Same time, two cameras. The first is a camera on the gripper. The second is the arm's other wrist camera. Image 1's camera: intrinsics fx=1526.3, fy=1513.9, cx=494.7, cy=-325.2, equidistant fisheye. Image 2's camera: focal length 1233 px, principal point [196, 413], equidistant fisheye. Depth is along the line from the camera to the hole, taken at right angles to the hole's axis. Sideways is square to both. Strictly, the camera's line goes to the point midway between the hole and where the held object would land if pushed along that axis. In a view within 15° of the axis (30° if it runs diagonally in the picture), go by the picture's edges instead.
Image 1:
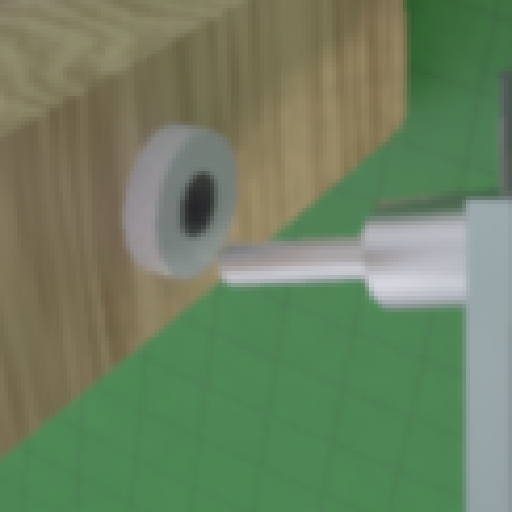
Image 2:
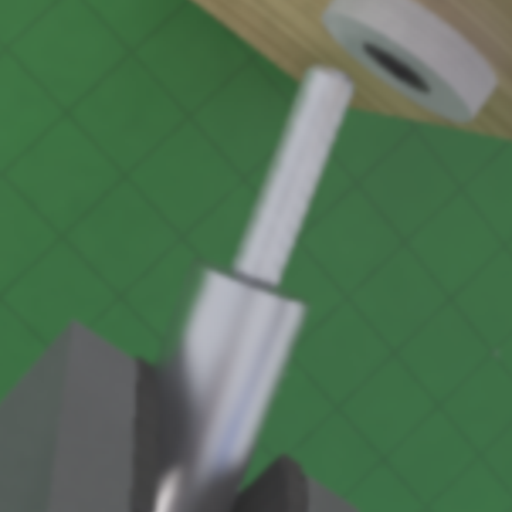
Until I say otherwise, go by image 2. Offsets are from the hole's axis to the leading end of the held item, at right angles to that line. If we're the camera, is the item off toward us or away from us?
toward us

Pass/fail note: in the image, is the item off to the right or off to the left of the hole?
Off to the left

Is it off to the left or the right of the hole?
left

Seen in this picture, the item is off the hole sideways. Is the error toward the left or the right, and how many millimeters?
Toward the left, 4.0 mm

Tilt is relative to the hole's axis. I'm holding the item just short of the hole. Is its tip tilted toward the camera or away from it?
Toward the camera.

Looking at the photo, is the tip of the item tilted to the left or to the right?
To the left.

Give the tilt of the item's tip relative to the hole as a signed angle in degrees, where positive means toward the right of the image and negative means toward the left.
-14.6°
